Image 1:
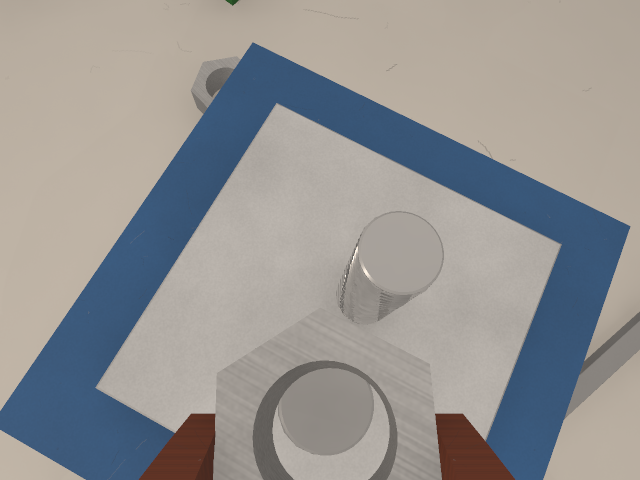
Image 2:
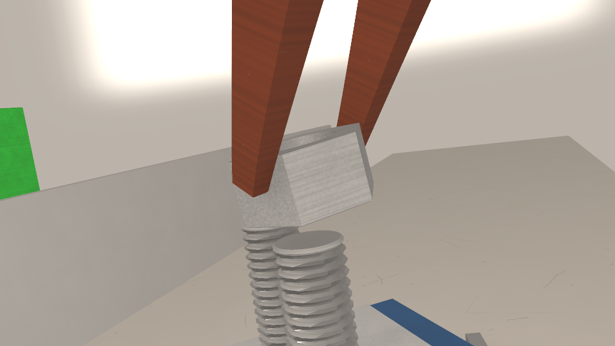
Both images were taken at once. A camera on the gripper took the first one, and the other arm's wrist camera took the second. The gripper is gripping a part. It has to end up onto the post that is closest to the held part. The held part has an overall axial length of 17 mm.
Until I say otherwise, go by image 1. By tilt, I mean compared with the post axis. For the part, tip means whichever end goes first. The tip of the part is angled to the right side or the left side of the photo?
It is angled to the right side.

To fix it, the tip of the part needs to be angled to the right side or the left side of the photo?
It needs to be angled to the left side.

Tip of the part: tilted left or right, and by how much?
Right by 7°

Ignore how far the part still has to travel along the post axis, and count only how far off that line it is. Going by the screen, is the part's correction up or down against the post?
The correction is up on the screen.

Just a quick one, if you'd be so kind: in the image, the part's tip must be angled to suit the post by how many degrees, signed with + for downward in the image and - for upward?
-3°

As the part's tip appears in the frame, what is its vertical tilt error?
Tip tilted down

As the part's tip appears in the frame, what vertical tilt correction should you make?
Tip tilted up
